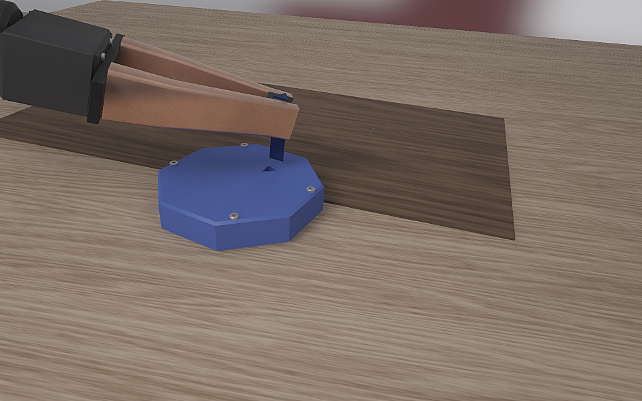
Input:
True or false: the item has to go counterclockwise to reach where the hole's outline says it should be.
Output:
True.

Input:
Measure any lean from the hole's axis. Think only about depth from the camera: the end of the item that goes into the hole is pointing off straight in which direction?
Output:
Away from the camera

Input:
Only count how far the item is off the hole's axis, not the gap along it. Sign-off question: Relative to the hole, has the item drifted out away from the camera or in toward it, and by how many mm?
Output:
Out away from the camera, 4.8 mm

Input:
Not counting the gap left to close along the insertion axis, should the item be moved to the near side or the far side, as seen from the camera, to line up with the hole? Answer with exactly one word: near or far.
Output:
near

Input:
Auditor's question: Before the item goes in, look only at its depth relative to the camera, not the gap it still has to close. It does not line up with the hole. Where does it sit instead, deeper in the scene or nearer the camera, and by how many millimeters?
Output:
Deeper in the scene, 4.8 mm

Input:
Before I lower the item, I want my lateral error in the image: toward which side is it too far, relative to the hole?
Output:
The right.

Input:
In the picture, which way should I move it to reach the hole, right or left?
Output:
left

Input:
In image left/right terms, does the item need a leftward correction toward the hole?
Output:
Yes

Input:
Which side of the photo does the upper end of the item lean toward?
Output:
The right.
